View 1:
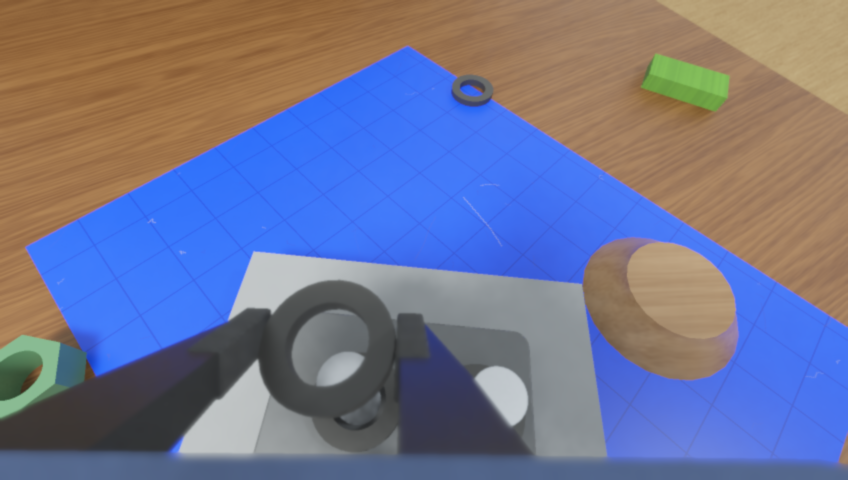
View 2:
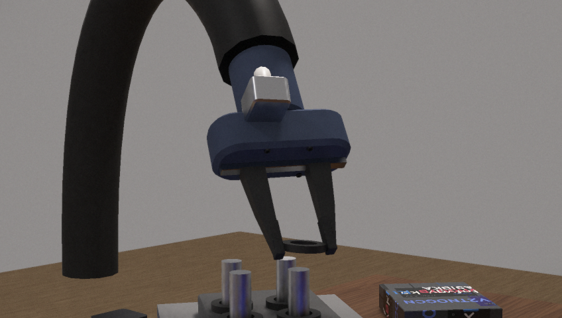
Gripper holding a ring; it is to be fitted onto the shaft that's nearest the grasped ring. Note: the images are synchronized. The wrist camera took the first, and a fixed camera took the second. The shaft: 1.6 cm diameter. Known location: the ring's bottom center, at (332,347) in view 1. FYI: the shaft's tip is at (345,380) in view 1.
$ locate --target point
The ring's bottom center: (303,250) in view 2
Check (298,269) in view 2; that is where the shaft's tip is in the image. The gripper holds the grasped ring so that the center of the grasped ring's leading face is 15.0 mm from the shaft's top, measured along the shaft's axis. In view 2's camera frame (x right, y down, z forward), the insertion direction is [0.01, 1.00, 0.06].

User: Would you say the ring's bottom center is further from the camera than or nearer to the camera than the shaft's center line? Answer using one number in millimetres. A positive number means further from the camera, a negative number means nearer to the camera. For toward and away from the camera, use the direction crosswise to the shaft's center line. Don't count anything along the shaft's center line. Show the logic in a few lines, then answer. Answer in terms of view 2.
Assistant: View 2: bottom at (303,250), shaft at (298,269)
View 1: bottom at (332,347), shaft at (345,380)
Let g be the gap along the axis, d the offset away from view 2's camera, and s the offset to the right in view 2
s ≈ 3.4 mm
In view 2 it looks 13.8 mm out along the axis: 0.98 g + 0.2 d = 13.8
In view 1 it looks 1.6 mm across the axis (right is positive): -0.84 d - 0.55 s = 1.6
Solving: g = 14.9 mm, d = -4.1 mm
Answer: -4.1

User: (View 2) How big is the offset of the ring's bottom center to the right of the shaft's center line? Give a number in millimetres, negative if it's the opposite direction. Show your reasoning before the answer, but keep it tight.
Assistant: Bottom at (303,250), shaft at (298,269)
Gap along the axis ≈ 15.0 mm
Pushed straight on, it lands at (303,270)
Its miss has a component of 4.6 px to the right
Scale that way ≈ 1.35 px/mm
Offset = 4.6 / 1.35 = 3.4 mm
Answer: +3.4

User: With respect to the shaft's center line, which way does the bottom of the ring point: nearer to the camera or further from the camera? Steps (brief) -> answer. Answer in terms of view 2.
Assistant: If it were straight, the ring would be seen about 80° from end-on
It's seen about 82° from end-on
Its top leans 82 - 80 = 2° further from the camera, so its bottom points nearer to the camera
Answer: Nearer
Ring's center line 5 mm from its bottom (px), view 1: (327,342)
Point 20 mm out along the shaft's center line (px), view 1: (334,363)
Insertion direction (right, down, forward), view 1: [-0.05, 0.52, 0.85]
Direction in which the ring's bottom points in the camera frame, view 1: [0.02, 0.51, 0.86]
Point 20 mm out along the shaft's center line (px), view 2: (298,242)
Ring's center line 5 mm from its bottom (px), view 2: (303,243)
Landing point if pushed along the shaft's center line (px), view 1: (340,361)
